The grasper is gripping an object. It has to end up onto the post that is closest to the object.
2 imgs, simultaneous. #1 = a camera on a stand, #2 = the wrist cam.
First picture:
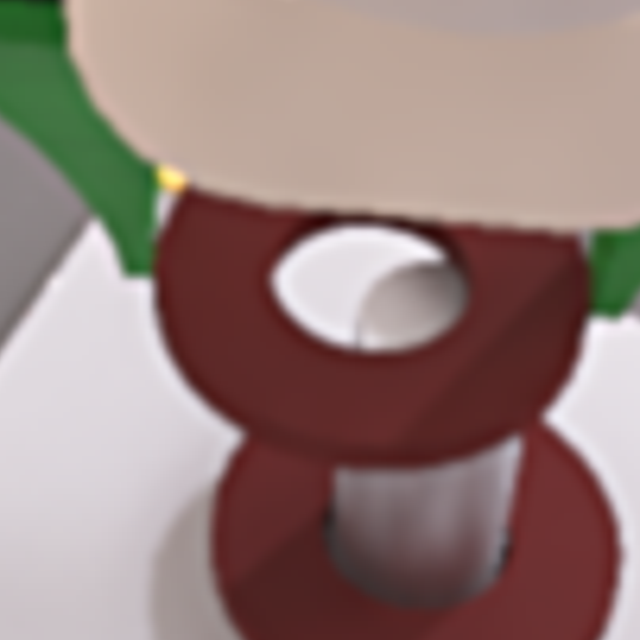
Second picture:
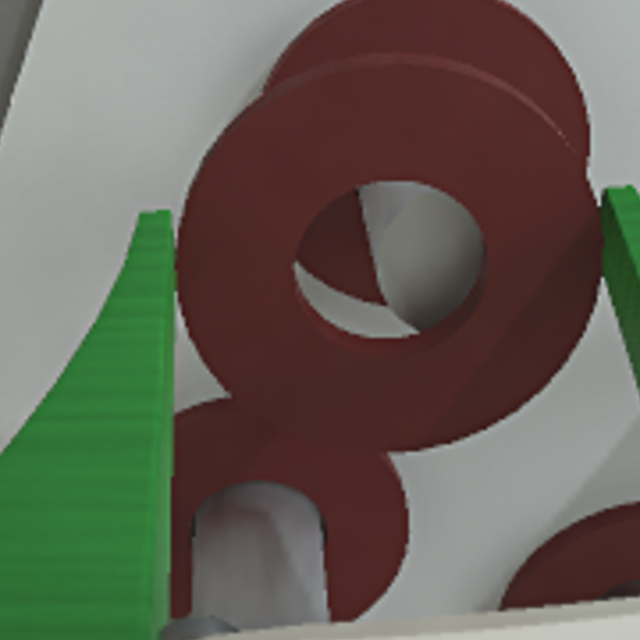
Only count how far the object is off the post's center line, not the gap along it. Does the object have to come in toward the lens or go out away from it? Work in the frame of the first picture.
in
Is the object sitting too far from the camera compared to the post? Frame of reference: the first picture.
Yes
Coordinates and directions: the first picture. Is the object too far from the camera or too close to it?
Too far from the camera, by 1.1 mm.
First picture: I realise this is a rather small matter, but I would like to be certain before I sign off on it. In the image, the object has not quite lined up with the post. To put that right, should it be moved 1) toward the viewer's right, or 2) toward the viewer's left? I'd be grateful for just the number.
1
